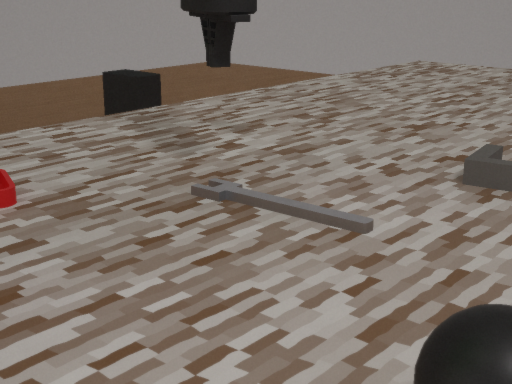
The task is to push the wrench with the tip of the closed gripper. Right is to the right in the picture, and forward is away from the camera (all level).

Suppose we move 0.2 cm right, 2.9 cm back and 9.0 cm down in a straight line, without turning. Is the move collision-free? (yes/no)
yes
